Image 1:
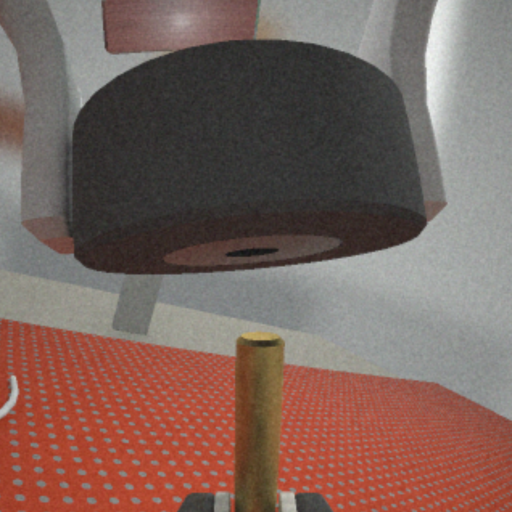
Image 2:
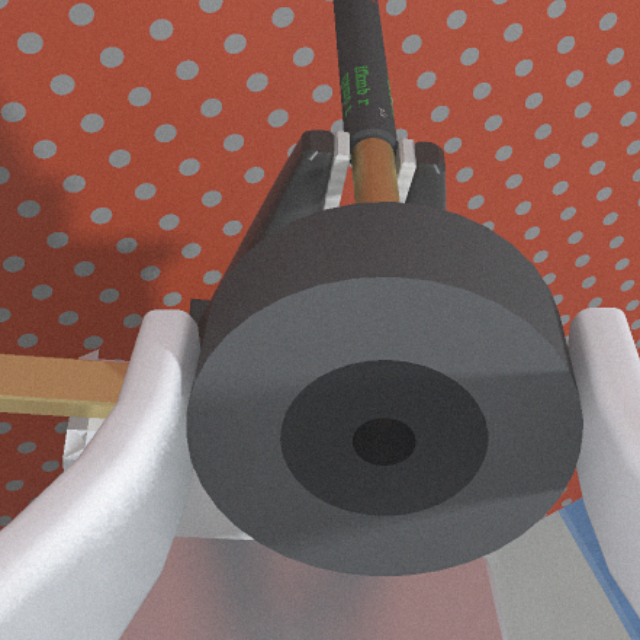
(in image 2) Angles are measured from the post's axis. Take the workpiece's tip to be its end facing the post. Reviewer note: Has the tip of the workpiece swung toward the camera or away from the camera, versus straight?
The tip has swung 11° away from the camera.
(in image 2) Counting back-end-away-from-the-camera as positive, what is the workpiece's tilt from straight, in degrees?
-11 degrees
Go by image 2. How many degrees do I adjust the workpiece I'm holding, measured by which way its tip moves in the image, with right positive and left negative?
-3°
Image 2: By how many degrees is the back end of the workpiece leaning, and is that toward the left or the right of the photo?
3°, toward the left.
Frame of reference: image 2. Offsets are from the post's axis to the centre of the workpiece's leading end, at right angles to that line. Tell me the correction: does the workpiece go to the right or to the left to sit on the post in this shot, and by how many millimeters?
To the right, 1.3 millimeters
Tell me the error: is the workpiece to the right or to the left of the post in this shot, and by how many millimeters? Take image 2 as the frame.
To the left, 1.3 millimeters
